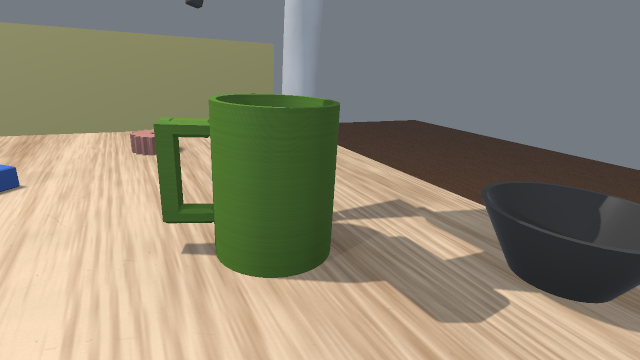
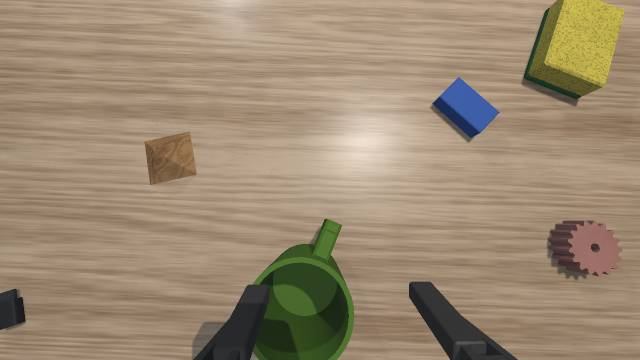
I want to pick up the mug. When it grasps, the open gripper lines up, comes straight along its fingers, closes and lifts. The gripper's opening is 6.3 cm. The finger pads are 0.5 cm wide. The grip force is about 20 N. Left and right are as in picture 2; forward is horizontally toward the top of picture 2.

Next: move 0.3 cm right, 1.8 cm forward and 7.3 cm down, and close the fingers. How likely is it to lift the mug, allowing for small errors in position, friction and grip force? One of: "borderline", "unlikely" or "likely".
borderline
